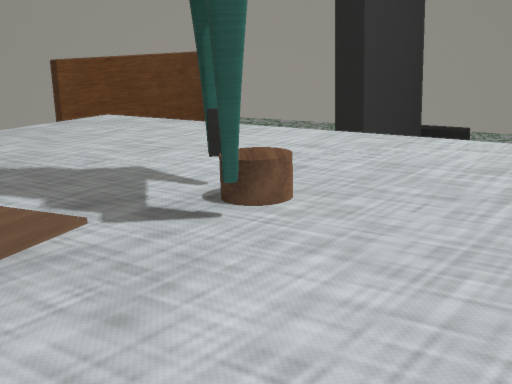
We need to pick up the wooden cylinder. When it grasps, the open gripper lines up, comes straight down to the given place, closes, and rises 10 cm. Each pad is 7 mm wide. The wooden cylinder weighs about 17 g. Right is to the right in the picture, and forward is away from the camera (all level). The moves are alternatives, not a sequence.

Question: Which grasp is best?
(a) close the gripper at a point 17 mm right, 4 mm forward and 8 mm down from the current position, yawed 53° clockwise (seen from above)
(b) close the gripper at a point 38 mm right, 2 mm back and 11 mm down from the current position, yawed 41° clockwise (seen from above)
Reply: (a)

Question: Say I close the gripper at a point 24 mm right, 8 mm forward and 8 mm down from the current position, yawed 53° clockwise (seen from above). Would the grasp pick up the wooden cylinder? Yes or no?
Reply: Yes

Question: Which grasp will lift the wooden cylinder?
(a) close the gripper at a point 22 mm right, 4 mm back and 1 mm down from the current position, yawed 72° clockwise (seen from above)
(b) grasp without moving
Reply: (a)

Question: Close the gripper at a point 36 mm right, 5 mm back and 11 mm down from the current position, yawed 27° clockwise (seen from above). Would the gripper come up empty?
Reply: Yes

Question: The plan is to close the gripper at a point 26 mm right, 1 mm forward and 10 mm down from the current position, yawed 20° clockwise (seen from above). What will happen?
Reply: It's held firmly, and lifts cleanly.

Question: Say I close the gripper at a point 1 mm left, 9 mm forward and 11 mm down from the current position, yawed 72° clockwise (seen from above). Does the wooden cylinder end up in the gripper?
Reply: No.

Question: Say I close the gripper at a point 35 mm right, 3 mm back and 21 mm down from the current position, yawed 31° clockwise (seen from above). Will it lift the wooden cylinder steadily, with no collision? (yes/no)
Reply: no

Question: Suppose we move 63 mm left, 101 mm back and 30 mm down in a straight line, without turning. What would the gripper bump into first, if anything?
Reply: The table

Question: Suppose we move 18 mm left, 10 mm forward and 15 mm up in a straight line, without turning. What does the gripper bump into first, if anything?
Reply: Nothing

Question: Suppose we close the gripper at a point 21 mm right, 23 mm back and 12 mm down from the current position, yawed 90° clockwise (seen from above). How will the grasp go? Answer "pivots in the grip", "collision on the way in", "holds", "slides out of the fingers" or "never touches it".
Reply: never touches it
